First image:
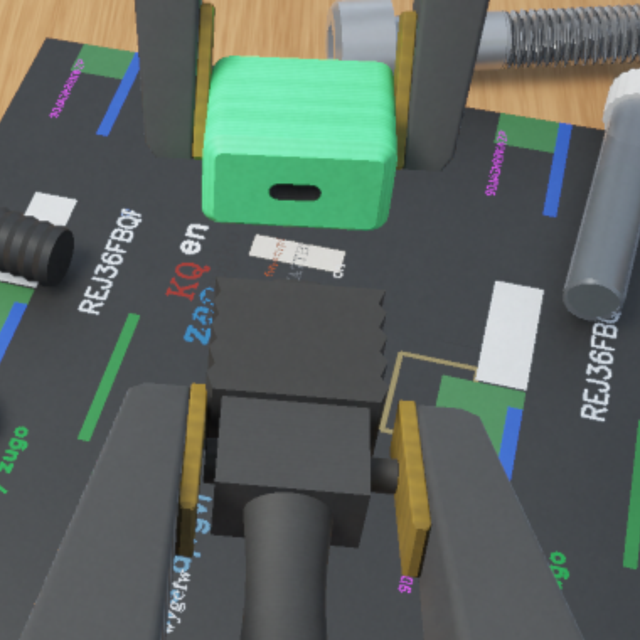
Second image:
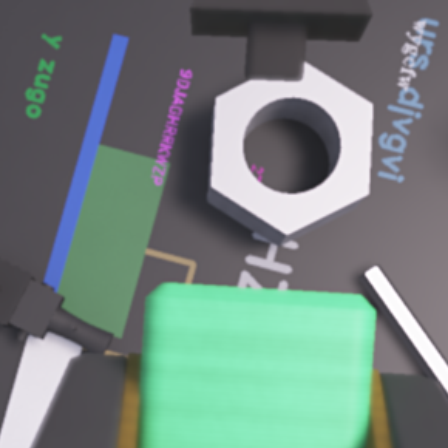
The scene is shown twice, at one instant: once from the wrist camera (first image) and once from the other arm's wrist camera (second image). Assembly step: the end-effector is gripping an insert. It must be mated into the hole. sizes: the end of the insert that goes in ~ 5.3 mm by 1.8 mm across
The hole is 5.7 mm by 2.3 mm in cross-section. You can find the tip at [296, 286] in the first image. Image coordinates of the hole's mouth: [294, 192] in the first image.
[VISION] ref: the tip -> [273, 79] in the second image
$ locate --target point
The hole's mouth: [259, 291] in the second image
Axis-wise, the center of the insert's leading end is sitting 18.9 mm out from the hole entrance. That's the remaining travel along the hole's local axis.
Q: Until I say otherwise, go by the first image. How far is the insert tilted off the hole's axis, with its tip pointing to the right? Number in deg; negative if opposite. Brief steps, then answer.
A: Tip at [296, 286]
30 mm back along its center line: [287, 538]
If it were straight, that would be at [287, 540]
The difference has a component of 0.2 px to the left
At about 12.36 px/mm, that's 0.2 / 12.36 = 0.0 mm
Its back end leans asin(0.0 / 30) = 0° that way
=> 0

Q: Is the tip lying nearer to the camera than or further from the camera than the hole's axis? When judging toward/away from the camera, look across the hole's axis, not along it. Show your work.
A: The first image: tip at [296, 286], hole at [294, 192]
The second image: tip at [273, 79], hole at [259, 291]
Let g be the gap along the axis, d the offset away from the first image's camera, and s the offset to the right in the first image
s ≈ 0.5 mm
In the first image it looks 9.0 mm out along the axis: 0.63 g + 0.77 d = 9.0
In the second image it looks 19.0 mm out along the axis: 1.0 g - 0.04 d = 19.0
Solving: g = 18.9 mm, d = -3.7 mm
=> Nearer

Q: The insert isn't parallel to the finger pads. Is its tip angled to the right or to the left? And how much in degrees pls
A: 0°

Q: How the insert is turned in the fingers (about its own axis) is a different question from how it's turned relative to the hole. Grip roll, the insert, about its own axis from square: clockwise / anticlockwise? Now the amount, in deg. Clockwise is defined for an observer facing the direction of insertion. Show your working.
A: Across its tip, its midline runs from [269, 284] to [323, 288]
Square in the fingers, that would run from [269, 284] to [323, 288]
So it's rolled about 0°
=> 0°

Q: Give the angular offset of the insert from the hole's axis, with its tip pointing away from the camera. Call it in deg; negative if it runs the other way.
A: +1
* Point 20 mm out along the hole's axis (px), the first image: [289, 323]
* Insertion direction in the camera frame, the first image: [0.10, -0.75, 0.66]
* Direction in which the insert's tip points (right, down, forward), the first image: [0.10, -0.74, 0.66]
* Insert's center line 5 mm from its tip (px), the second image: [277, 22]
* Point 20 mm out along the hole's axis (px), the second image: [274, 76]
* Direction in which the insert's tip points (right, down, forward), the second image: [-0.07, 1.00, 0.04]
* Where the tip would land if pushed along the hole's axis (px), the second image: [259, 289]
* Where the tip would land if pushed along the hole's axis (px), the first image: [300, 163]
